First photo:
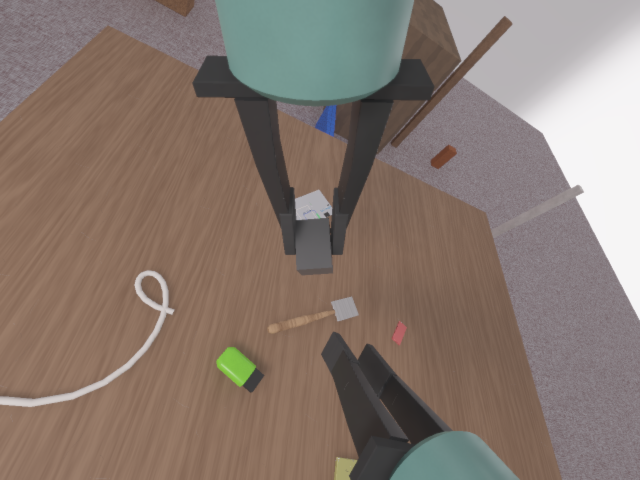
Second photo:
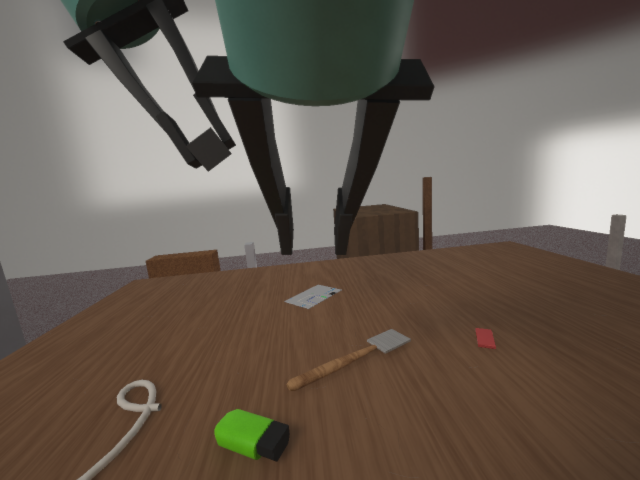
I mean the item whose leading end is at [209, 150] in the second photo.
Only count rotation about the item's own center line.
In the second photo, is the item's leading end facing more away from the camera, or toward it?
Toward

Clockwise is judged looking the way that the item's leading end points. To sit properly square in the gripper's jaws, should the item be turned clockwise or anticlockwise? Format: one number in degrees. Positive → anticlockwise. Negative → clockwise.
6.0

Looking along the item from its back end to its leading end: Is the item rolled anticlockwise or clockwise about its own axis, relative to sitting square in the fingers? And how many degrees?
6.0° clockwise

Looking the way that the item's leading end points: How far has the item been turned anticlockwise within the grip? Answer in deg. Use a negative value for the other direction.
-6.0

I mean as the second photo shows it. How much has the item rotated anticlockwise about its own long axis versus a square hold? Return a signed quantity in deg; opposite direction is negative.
6.0
